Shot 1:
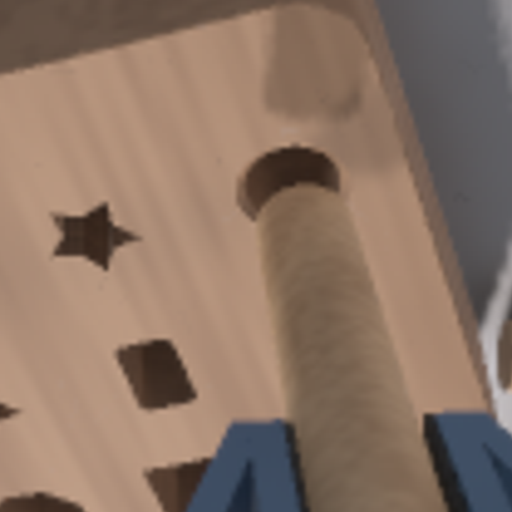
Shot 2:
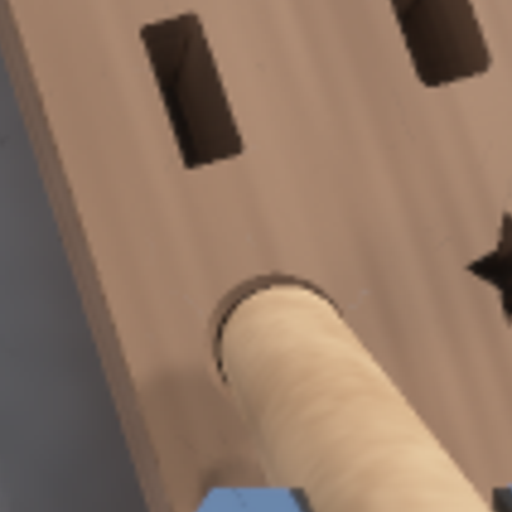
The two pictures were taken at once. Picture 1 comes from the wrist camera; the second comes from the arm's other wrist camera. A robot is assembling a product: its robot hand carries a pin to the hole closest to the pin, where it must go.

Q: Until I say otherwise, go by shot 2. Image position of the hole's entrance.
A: (277, 347)
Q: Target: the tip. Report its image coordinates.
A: (284, 349)
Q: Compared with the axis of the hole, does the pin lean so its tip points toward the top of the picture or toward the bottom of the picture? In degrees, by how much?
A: up, 19°
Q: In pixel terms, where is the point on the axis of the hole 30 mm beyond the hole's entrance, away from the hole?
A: (327, 306)
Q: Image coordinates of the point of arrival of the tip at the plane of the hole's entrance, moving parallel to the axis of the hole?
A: (270, 360)
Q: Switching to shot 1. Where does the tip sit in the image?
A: (304, 229)
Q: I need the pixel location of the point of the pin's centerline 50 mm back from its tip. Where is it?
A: (350, 417)
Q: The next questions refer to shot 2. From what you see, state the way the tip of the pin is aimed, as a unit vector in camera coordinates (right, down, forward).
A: [0.00, -0.25, 0.97]
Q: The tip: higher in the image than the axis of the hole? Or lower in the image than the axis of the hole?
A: lower
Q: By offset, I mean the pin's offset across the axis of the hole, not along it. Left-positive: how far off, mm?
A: 1 mm
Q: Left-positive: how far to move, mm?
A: -1 mm
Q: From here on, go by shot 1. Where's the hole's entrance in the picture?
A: (293, 189)
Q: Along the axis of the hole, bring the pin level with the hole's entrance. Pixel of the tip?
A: (299, 181)
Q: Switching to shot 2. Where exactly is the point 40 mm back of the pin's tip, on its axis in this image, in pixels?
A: (354, 472)
